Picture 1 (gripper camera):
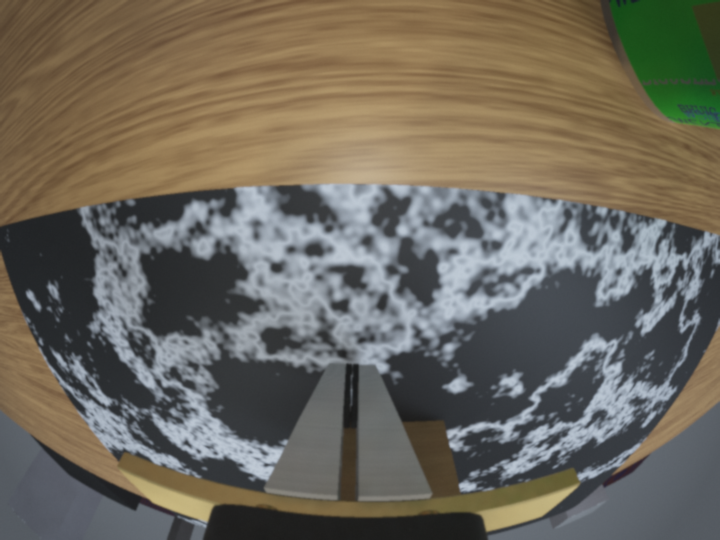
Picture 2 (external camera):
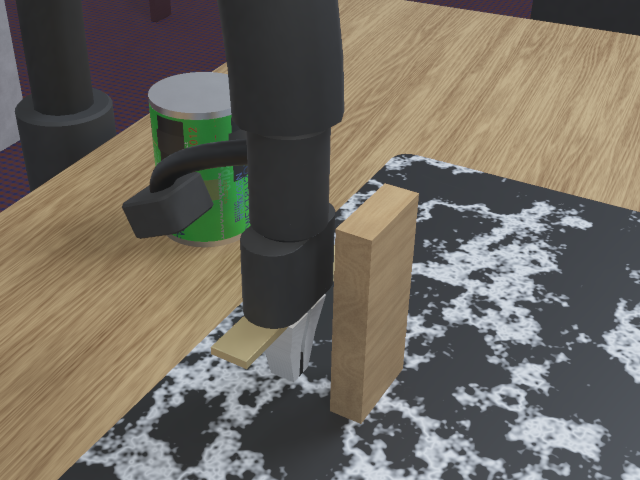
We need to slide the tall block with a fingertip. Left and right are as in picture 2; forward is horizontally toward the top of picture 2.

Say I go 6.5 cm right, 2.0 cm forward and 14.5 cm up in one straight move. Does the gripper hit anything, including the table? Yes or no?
Yes
